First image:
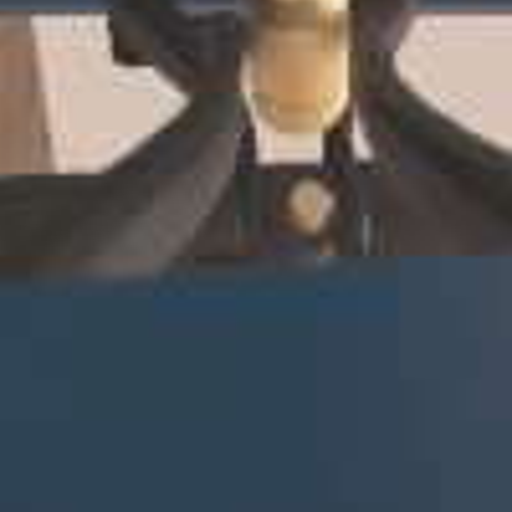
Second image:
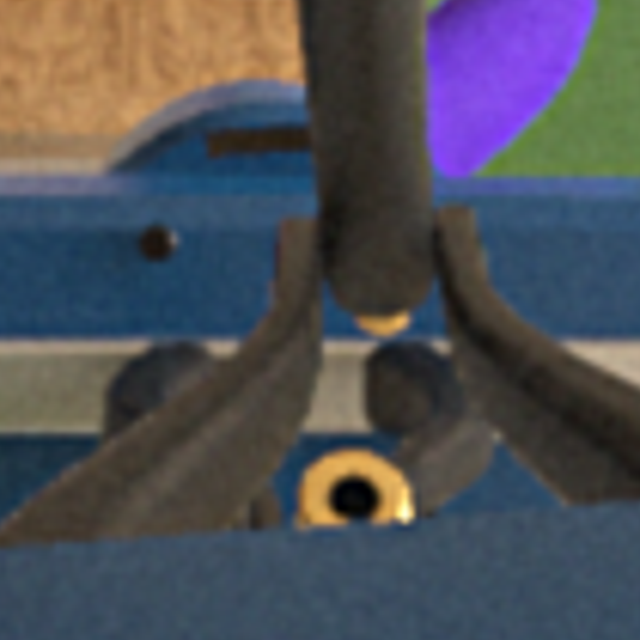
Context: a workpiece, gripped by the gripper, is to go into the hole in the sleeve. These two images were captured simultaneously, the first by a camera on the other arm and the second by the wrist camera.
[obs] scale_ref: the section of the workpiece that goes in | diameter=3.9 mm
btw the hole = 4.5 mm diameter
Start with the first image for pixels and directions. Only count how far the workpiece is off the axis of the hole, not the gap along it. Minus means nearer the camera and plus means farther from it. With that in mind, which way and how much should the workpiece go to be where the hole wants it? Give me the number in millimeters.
+2.5 mm

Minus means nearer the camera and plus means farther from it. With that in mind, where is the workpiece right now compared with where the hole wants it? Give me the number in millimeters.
-2.5 mm

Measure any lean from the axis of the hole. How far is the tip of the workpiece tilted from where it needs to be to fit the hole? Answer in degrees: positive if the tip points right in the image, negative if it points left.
+7°
